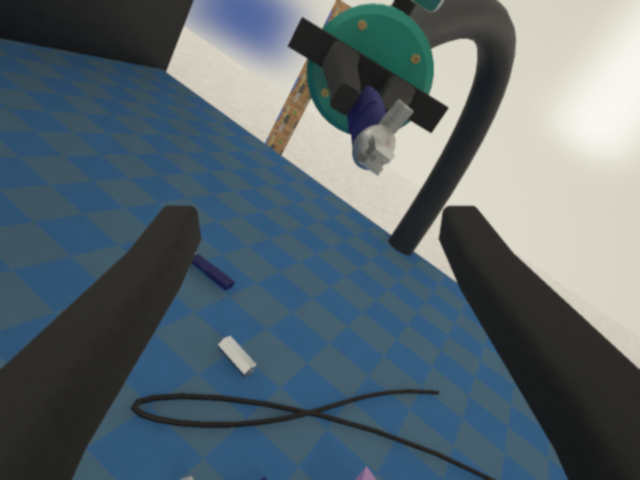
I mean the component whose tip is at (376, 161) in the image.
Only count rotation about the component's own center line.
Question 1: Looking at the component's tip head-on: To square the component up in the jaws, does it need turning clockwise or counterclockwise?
Counterclockwise
